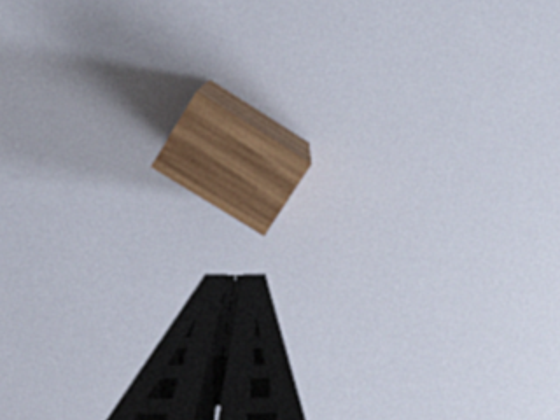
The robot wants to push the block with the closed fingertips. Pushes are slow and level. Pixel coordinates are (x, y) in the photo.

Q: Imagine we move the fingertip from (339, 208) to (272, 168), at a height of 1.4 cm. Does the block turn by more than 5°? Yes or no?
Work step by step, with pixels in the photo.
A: In the photo, it goes mostly left.
The center of mass is at (235, 153). Projected to the push's height, it's at (237, 149).
The push's line passes through the center of mass.
Pushing left, through the center of mass, slides it with almost no turn.
Answer: No
